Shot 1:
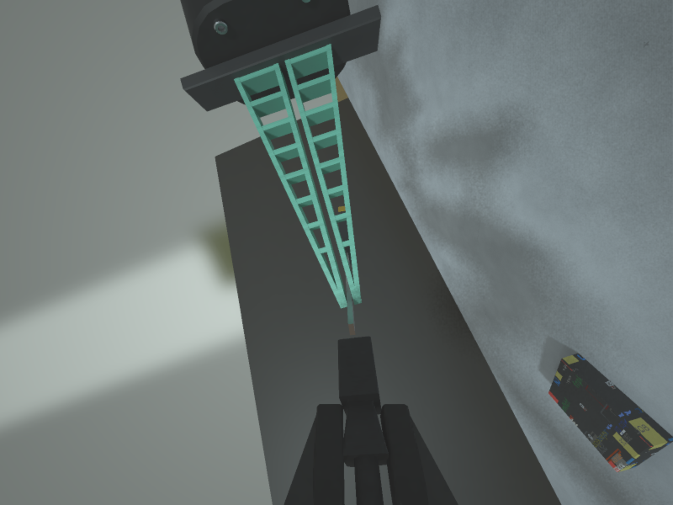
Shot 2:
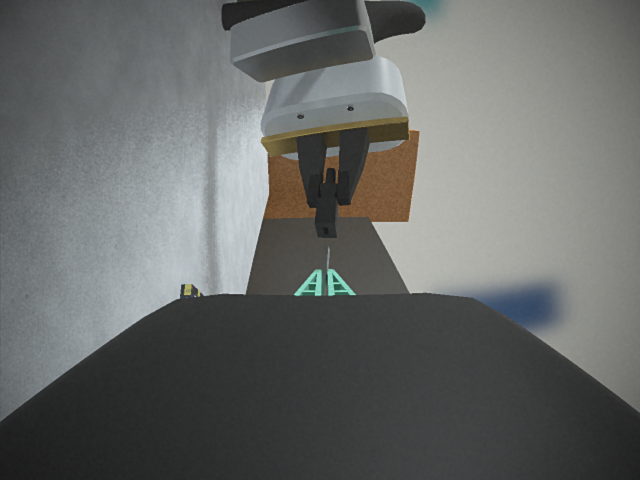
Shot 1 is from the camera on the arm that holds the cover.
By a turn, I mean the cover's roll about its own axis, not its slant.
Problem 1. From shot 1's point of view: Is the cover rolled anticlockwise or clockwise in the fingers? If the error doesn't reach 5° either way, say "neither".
Anticlockwise

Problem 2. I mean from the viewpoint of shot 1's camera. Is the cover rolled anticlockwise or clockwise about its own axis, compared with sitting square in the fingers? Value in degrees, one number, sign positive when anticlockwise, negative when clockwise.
9

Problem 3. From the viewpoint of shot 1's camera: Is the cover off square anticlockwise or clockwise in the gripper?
Anticlockwise

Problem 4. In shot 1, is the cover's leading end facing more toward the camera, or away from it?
Away

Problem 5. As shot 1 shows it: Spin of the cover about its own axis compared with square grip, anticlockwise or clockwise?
Anticlockwise
